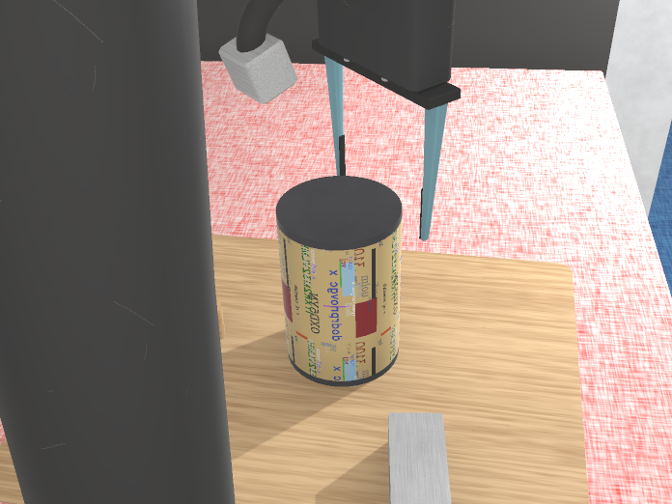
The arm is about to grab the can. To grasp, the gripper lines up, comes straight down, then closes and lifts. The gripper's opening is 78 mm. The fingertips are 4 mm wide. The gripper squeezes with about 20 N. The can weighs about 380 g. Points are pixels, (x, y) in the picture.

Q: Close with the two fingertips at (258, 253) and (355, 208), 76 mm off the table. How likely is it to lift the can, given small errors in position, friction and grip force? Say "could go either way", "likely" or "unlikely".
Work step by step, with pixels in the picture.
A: Way in: clear.
The fingers overlap it by 34 mm from their tips.
They meet a corner or a slope.
That's too steep for friction to hold.
Answer: unlikely
